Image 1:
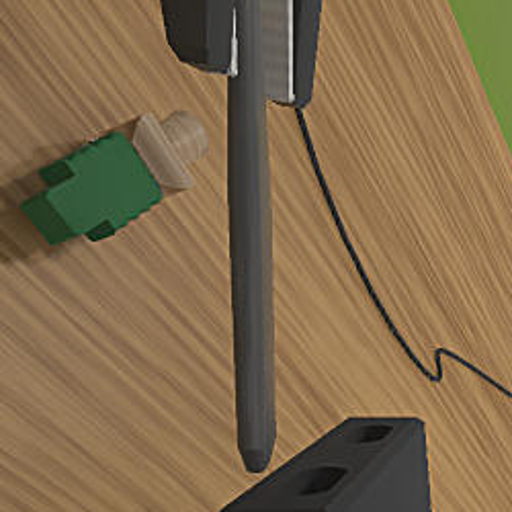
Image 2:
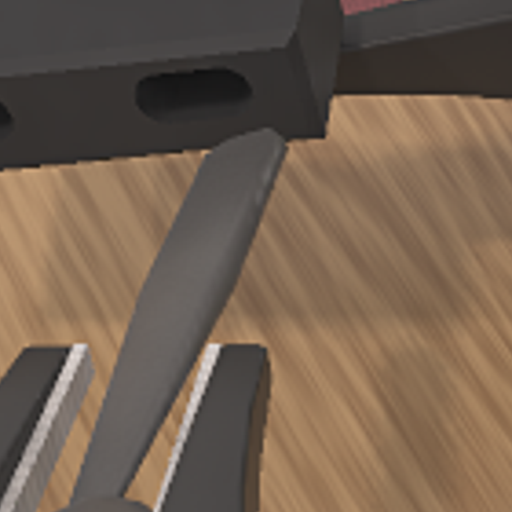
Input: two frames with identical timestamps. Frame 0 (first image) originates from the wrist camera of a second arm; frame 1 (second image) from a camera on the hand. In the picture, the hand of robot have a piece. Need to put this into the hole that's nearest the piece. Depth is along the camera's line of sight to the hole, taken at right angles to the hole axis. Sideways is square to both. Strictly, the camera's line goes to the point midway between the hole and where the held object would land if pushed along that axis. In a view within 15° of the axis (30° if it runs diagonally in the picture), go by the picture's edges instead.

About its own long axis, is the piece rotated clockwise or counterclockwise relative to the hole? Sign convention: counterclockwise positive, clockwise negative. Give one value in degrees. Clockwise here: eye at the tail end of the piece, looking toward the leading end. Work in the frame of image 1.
12
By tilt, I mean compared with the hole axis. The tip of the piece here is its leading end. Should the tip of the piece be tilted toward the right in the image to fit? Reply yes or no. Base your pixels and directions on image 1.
yes
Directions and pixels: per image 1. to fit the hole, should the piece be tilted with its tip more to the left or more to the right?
right
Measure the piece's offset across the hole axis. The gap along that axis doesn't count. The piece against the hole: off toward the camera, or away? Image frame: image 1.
toward the camera
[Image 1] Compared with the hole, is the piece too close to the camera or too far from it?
Too close
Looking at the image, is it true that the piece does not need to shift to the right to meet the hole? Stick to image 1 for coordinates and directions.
No
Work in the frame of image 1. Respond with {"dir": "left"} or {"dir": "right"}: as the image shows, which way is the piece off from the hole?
{"dir": "left"}
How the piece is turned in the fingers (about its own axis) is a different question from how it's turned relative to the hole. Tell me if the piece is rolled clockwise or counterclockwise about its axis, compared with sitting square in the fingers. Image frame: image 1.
counterclockwise
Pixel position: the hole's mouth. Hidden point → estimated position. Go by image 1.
[314, 480]
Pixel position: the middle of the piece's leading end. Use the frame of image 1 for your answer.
[258, 466]
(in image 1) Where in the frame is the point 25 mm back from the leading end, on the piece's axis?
[253, 293]
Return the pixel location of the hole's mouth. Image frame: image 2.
[193, 96]
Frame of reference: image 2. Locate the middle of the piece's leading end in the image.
[251, 140]
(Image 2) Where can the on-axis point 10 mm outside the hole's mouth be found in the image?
[182, 137]
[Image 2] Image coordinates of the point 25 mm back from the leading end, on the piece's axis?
[210, 235]
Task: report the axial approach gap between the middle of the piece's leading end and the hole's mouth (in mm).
4.3
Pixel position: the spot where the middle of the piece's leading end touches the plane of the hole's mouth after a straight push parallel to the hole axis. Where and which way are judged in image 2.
[255, 123]
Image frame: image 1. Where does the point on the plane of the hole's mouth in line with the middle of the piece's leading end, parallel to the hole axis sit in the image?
[263, 493]
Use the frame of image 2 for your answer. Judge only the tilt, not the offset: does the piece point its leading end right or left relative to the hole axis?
right
